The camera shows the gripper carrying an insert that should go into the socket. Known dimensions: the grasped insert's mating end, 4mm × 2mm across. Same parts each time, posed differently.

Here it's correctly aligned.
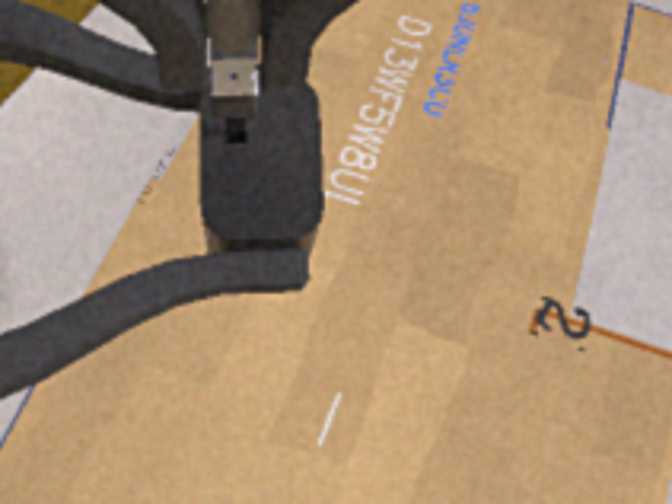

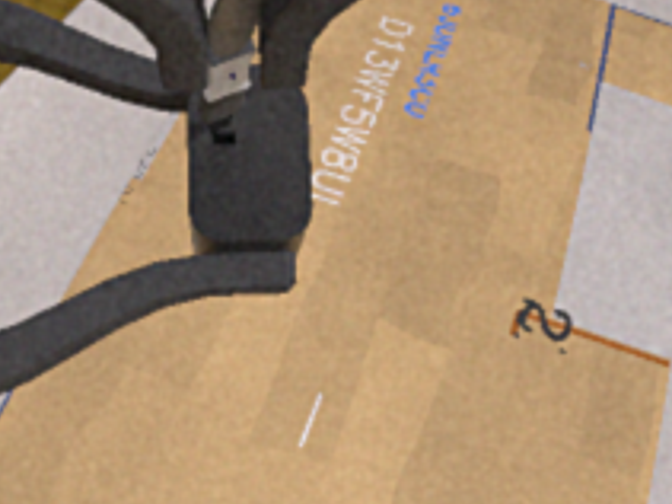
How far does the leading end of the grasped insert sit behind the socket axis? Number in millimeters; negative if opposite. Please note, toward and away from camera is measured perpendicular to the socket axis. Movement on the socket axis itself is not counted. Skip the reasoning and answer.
0.5

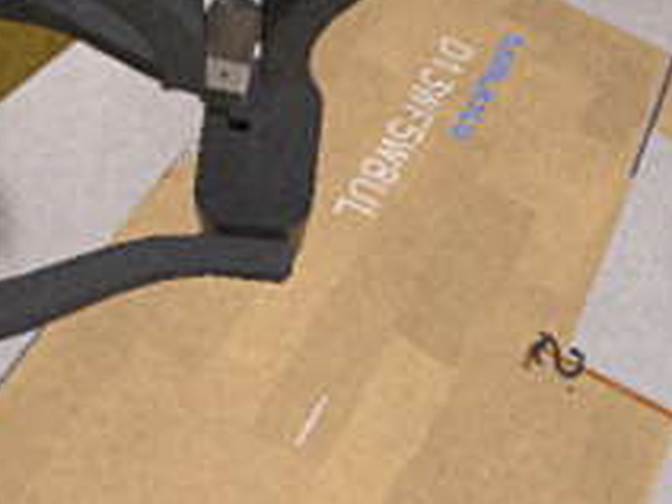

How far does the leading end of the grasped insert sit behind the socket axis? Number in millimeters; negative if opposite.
-1.3

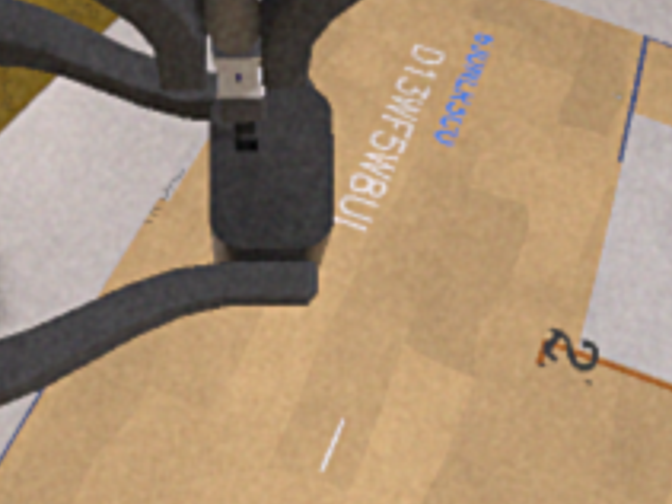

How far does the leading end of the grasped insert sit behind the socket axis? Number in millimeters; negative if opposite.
1.0
